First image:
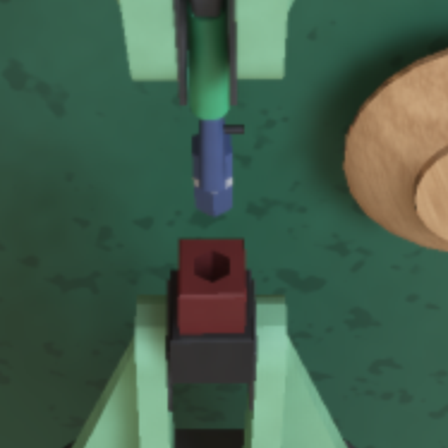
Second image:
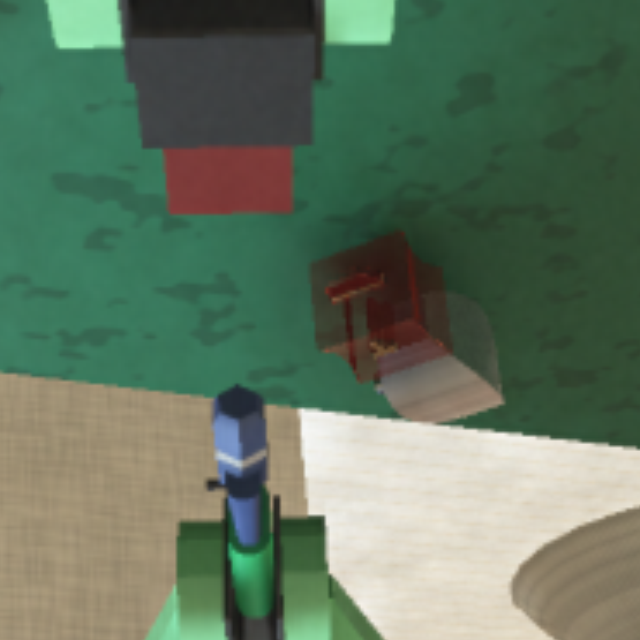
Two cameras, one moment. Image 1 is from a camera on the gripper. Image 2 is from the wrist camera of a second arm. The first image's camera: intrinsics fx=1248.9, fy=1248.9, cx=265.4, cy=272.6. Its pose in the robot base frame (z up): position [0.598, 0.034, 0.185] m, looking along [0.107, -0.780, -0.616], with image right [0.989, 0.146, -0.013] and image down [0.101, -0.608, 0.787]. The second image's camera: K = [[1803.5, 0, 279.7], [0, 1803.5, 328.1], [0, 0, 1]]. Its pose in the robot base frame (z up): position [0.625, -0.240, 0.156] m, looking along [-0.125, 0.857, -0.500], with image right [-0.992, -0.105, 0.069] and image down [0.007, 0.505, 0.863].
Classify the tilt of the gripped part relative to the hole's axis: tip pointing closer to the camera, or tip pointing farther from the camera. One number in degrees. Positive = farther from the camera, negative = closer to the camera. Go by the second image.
1
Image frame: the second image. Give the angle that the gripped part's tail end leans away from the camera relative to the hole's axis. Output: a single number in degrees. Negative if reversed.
-1
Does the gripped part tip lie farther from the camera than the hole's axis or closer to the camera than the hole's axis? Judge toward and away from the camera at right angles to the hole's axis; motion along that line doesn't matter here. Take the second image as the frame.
closer
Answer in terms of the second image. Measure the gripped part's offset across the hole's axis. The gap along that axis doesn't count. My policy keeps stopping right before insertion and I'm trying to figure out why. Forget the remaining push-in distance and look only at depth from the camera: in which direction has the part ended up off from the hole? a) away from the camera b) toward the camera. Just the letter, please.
b
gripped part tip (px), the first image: [214, 204]
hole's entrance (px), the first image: [212, 266]
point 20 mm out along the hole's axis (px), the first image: [213, 184]
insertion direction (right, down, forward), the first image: [-0.04, 0.57, 0.82]
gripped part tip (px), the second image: [237, 402]
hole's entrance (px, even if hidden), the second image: [230, 164]
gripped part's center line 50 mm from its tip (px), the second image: [260, 629]
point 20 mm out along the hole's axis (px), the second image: [235, 296]
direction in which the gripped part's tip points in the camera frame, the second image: [-0.03, -0.57, -0.82]
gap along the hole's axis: 25.8 mm
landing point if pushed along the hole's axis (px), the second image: [230, 242]
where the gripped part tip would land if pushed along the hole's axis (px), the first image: [212, 311]
